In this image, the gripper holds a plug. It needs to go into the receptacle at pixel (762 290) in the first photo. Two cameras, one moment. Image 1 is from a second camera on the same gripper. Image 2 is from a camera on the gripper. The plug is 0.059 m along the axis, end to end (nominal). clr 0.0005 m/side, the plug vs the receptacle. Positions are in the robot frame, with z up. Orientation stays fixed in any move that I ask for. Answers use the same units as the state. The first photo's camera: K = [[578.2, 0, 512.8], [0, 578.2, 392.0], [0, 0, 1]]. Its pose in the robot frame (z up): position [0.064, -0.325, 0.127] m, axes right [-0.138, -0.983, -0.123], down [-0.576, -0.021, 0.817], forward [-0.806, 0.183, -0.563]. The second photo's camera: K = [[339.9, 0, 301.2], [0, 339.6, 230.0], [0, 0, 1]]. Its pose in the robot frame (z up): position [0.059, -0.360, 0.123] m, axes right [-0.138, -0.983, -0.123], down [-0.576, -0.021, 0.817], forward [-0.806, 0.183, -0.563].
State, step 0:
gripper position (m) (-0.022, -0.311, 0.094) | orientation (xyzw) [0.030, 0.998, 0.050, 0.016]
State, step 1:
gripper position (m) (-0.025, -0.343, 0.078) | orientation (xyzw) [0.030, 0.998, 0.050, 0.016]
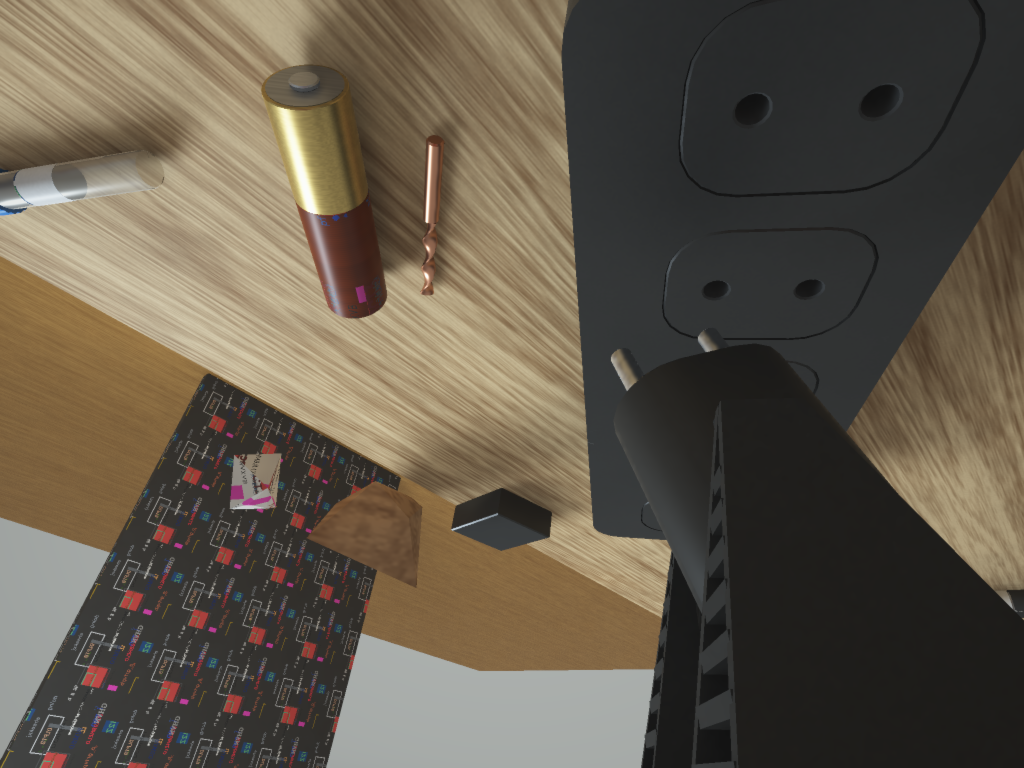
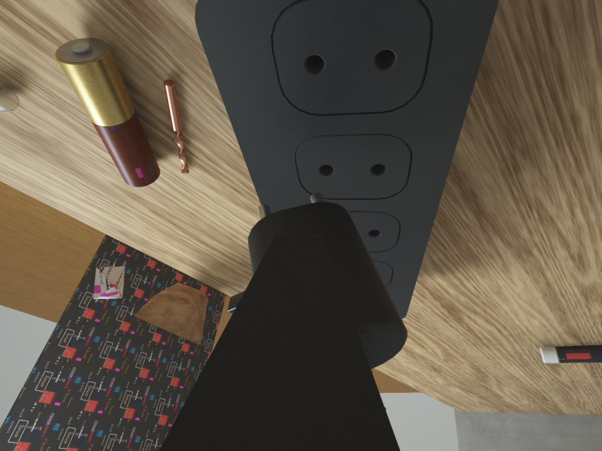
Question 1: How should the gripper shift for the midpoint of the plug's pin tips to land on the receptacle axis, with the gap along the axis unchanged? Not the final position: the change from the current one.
(-0.001, -0.021, 0.000)
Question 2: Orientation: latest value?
[0.030, 0.998, 0.050, 0.016]
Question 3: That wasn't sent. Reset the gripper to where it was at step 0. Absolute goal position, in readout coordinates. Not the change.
(-0.022, -0.311, 0.094)
